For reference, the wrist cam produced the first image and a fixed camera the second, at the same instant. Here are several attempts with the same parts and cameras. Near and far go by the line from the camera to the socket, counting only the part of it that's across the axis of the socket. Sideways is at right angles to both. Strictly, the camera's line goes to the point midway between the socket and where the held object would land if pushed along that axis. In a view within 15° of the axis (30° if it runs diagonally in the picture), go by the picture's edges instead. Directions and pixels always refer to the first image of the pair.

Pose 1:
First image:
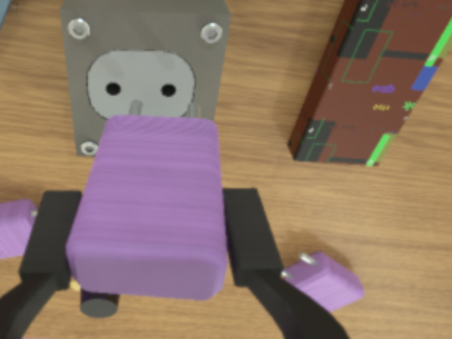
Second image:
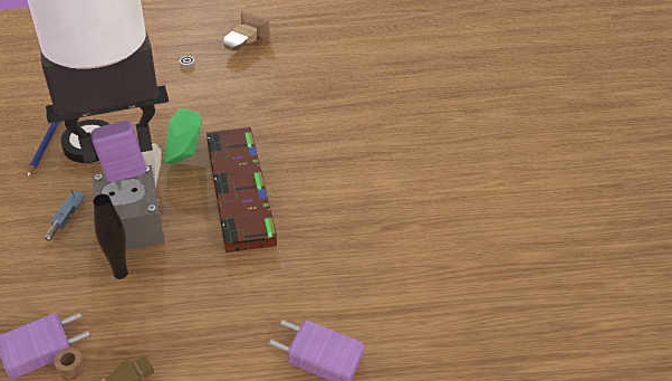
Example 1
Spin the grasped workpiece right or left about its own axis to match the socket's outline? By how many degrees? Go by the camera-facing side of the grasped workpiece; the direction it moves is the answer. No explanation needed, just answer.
right, 2 degrees

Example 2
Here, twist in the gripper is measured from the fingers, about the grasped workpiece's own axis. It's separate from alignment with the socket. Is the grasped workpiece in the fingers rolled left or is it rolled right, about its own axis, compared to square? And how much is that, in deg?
0 degrees

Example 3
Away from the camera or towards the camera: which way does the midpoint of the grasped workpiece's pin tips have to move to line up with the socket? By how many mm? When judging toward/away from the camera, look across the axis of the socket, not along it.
towards, 2.5 mm

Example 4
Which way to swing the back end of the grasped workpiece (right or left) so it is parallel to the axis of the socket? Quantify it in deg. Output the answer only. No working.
right, 6 degrees

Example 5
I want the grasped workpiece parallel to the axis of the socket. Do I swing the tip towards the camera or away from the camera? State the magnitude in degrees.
0 degrees

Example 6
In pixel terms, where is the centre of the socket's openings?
[141, 89]

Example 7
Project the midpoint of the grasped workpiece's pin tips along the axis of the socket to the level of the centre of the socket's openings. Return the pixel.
[164, 95]

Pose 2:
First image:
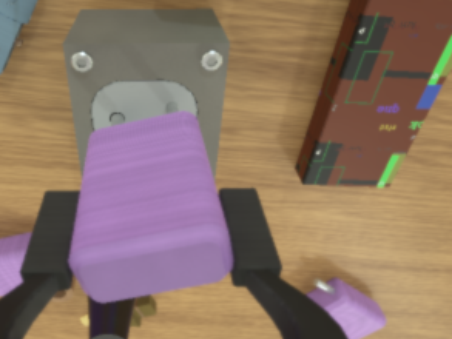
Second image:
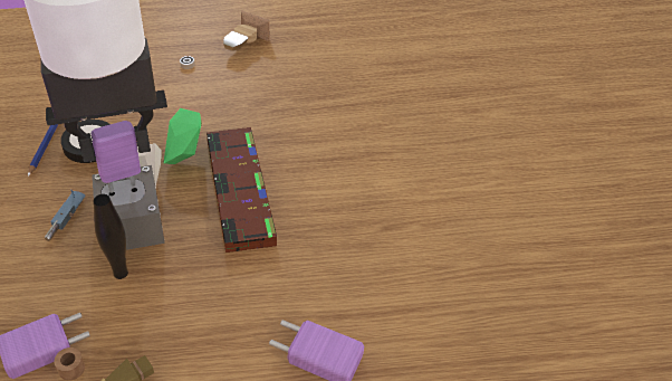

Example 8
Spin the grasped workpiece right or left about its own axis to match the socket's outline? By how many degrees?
right, 13 degrees

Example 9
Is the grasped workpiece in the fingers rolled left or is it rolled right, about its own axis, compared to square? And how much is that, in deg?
left, 13 degrees

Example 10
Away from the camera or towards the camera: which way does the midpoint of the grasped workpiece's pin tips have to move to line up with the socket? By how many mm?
away, 3.3 mm

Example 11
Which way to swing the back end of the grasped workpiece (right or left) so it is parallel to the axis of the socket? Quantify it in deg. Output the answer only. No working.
left, 2 degrees

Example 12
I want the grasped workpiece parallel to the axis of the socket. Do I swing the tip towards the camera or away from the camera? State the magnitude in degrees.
0 degrees

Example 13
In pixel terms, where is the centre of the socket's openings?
[144, 118]

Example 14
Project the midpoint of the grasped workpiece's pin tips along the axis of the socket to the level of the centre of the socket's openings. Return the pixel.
[144, 110]

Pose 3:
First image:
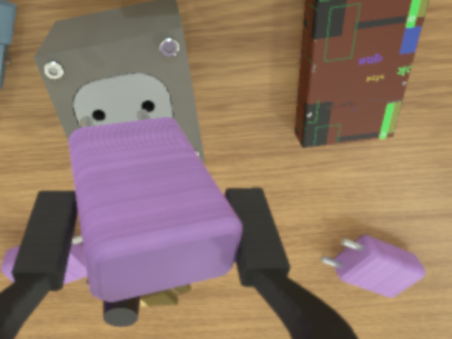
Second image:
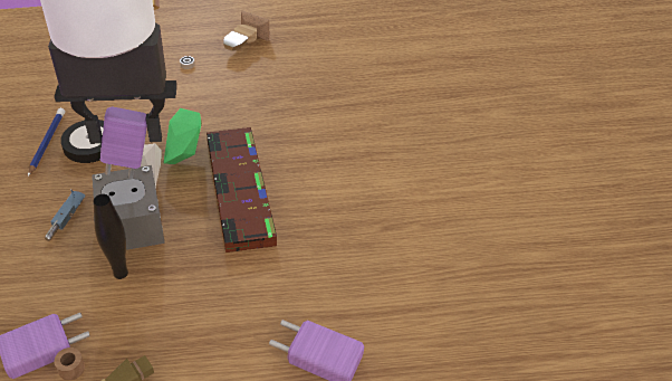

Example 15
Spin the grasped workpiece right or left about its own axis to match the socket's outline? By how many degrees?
left, 13 degrees

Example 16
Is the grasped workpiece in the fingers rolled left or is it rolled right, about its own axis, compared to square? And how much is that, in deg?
right, 1 degree

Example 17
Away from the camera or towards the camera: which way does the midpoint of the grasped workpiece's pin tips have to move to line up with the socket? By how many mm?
away, 5.3 mm

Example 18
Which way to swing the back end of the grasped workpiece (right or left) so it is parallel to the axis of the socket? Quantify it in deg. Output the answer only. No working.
left, 14 degrees

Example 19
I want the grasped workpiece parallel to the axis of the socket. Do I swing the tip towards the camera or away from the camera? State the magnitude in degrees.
towards, 5 degrees

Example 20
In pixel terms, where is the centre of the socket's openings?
[123, 110]

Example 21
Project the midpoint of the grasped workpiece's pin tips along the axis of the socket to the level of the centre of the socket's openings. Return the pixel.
[117, 98]

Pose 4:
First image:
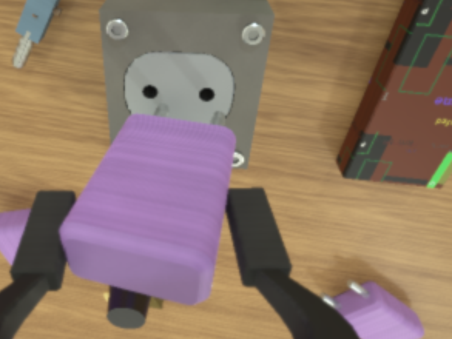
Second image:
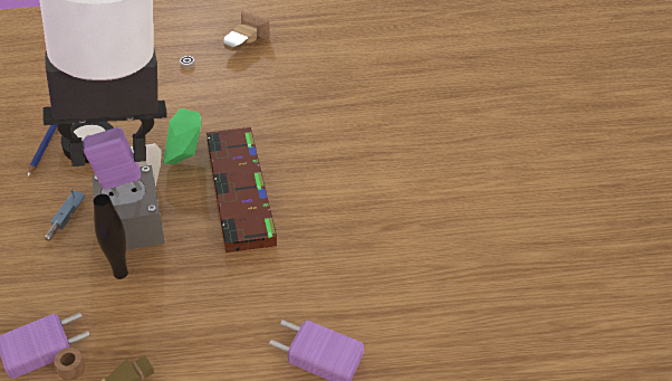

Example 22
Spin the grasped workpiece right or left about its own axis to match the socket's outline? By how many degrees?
0 degrees

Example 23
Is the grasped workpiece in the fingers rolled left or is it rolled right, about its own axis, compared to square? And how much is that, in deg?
0 degrees

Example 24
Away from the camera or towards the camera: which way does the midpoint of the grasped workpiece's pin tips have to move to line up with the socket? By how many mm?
towards, 5.1 mm

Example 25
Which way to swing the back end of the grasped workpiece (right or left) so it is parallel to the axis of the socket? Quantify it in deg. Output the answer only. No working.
right, 10 degrees

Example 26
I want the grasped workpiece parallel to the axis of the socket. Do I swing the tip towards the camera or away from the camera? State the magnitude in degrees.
0 degrees

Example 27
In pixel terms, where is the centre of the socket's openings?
[178, 93]

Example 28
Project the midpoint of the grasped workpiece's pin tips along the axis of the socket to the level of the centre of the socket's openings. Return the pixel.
[190, 107]

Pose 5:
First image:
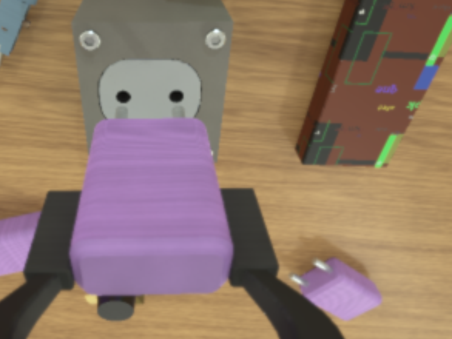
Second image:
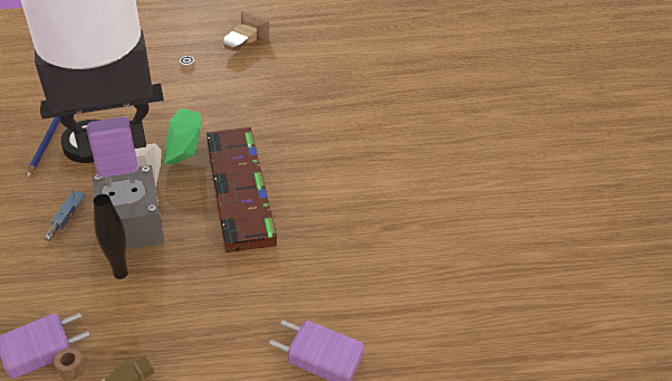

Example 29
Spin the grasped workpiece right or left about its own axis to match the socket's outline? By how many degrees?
0 degrees

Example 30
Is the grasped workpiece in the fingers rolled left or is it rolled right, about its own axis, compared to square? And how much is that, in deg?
0 degrees

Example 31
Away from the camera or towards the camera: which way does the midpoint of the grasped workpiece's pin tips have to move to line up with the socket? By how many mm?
0.0 mm

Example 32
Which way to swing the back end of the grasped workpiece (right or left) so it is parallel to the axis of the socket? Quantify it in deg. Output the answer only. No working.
0 degrees

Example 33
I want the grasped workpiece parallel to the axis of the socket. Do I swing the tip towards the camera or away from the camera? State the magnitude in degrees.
0 degrees

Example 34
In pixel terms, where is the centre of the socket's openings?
[149, 96]

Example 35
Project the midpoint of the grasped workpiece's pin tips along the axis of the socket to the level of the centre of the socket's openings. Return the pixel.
[149, 96]

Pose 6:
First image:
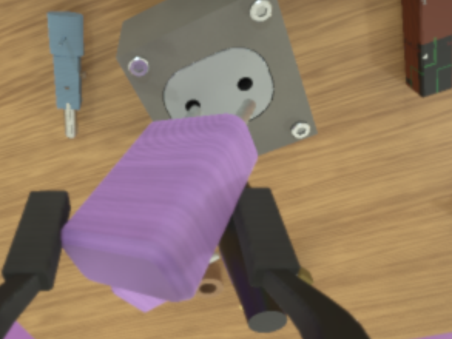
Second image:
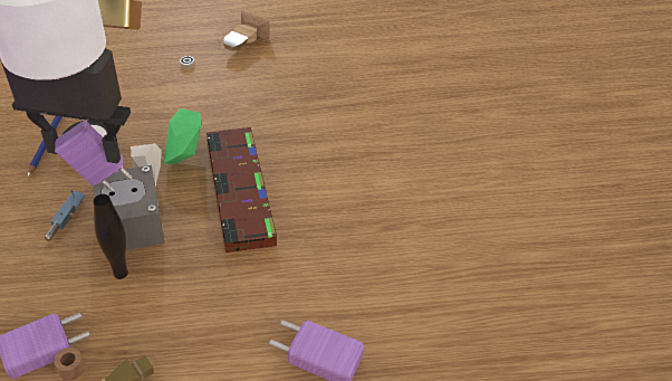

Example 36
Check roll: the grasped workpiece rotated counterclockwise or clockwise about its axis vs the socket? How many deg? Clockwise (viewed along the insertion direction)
0 degrees

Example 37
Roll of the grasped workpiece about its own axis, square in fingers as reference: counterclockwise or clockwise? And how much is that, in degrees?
counterclockwise, 28 degrees

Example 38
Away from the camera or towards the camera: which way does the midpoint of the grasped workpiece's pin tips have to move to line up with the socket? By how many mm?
away, 0.2 mm

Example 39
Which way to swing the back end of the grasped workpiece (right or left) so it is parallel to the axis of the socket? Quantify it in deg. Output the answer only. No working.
right, 30 degrees

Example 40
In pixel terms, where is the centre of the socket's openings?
[218, 95]

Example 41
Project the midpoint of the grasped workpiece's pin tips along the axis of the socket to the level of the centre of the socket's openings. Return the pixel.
[218, 94]
